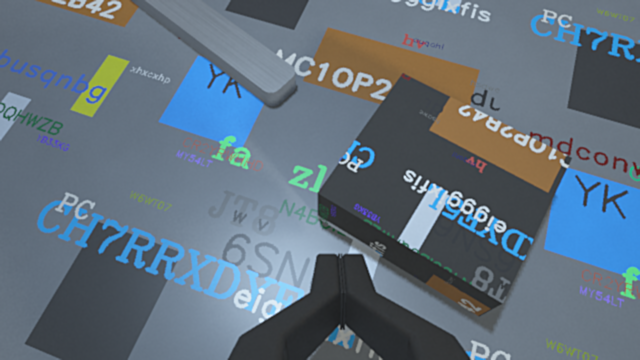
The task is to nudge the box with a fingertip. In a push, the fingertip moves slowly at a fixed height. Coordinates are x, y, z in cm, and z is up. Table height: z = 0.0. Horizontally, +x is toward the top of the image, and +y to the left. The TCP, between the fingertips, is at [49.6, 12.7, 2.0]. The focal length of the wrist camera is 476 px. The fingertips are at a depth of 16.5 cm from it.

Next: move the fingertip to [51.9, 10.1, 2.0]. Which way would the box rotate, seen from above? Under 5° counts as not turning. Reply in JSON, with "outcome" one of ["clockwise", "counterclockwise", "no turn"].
{"outcome": "no turn"}

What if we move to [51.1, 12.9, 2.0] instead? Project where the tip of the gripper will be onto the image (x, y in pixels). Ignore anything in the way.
[333, 229]
